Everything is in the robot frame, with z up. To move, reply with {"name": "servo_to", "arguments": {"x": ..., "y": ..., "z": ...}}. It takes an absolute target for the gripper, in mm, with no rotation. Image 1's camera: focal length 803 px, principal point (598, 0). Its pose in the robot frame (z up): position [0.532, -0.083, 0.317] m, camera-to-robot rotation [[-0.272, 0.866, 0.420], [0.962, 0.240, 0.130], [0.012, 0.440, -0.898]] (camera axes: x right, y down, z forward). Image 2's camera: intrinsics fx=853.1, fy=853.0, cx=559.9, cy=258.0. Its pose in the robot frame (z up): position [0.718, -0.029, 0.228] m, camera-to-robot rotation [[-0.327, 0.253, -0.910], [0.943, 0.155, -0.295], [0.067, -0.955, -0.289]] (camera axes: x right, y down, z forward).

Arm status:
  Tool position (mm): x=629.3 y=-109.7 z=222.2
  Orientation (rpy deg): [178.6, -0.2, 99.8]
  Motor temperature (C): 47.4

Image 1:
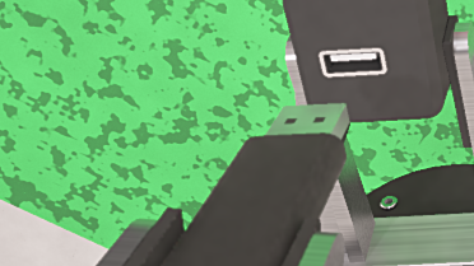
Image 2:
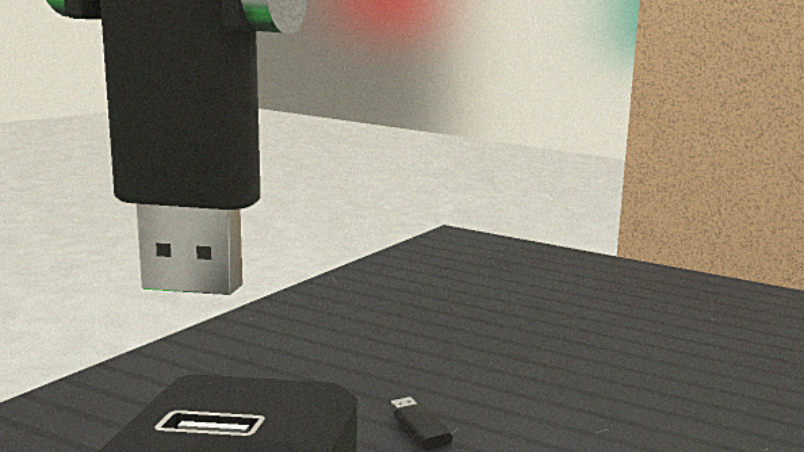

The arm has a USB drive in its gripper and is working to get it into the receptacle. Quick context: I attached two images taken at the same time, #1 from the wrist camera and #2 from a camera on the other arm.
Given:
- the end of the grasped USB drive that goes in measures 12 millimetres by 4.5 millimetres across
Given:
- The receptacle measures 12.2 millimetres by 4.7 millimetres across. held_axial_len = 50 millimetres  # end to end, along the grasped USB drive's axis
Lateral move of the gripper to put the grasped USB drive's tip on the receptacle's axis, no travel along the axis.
{"name": "servo_to", "arguments": {"x": 628.8, "y": -108.2, "z": 222.2}}
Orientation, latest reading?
[178.6, -0.2, 99.8]
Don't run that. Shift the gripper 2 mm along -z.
{"name": "servo_to", "arguments": {"x": 629.3, "y": -109.7, "z": 220.2}}
